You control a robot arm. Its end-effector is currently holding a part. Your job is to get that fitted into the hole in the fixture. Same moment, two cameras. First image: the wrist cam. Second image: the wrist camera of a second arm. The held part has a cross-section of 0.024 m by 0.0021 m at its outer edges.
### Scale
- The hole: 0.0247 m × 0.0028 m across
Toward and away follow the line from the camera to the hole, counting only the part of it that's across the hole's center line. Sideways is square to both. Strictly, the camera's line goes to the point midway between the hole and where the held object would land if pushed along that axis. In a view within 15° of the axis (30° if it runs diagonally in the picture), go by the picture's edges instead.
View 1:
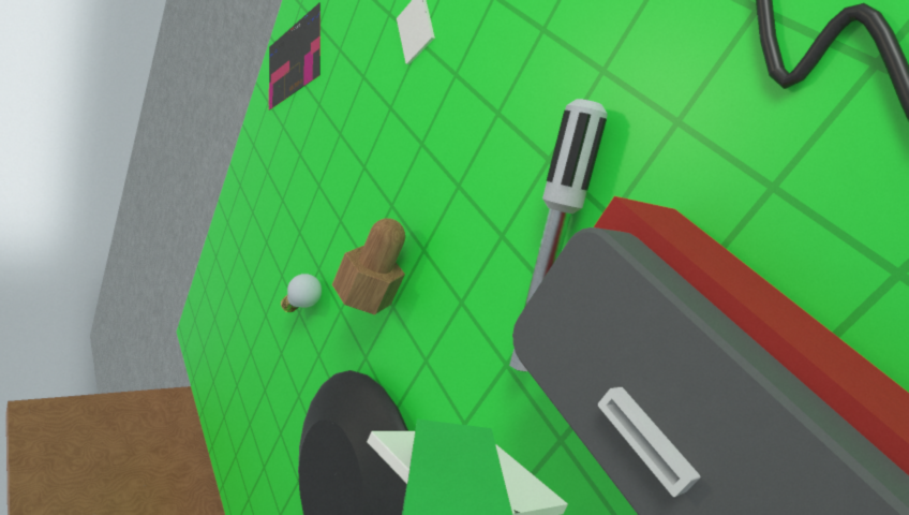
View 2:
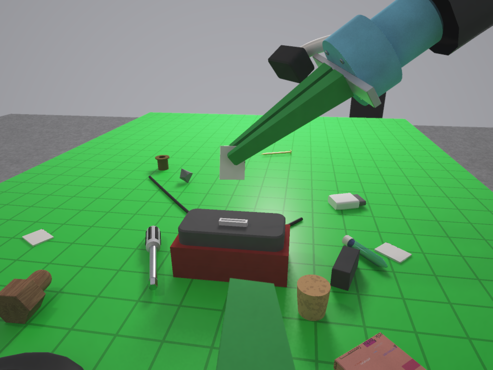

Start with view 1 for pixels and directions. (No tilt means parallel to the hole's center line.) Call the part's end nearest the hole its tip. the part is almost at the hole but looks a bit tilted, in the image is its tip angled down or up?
its tip is angled down.

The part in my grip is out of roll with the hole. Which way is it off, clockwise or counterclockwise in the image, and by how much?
Counterclockwise, by 17°.

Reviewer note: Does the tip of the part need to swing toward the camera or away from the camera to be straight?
The tip needs to swing 12° toward the camera.

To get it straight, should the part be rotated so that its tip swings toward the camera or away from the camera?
Toward the camera

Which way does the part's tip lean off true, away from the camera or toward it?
Away
